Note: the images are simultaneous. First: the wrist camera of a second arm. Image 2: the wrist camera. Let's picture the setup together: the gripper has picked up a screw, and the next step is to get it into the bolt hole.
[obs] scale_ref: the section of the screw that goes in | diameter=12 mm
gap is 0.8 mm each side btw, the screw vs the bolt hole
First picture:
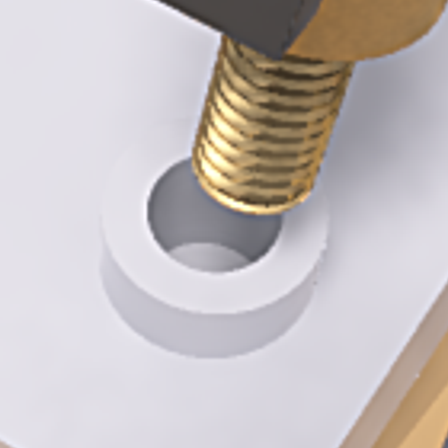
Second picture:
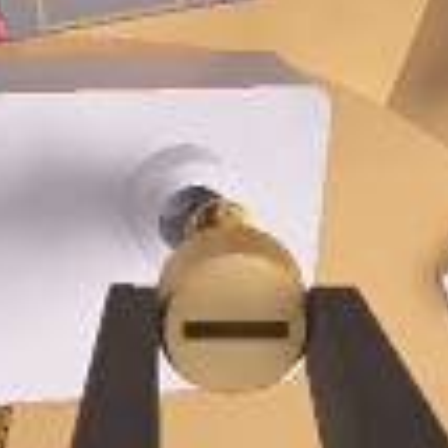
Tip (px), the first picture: (252, 169)
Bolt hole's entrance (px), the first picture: (215, 212)
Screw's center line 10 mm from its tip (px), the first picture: (275, 92)
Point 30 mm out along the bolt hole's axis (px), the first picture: (239, 30)
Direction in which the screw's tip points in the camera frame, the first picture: [-0.15, 0.50, 0.85]
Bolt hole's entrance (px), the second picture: (194, 220)
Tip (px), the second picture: (220, 229)
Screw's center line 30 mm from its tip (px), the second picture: (232, 308)
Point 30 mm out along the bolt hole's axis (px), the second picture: (243, 294)
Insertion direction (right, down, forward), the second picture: [-0.23, -0.35, 0.91]
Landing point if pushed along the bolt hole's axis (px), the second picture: (200, 201)
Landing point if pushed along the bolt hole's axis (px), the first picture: (241, 238)

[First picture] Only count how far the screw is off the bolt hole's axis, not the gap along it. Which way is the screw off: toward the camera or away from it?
Toward the camera, 2 mm.

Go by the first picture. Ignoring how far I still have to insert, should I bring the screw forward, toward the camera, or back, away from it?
I should bring it back.

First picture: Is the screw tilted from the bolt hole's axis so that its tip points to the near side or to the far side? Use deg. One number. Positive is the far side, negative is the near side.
-12

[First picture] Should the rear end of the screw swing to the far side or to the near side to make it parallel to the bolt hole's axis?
Near side

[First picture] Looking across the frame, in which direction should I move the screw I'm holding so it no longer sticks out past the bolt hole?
To the left.

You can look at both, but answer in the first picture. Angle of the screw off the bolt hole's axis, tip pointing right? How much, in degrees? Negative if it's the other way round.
-6

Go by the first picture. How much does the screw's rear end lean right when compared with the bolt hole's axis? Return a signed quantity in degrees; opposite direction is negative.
6

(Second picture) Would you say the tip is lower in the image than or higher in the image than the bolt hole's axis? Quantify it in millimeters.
Higher, 4 mm
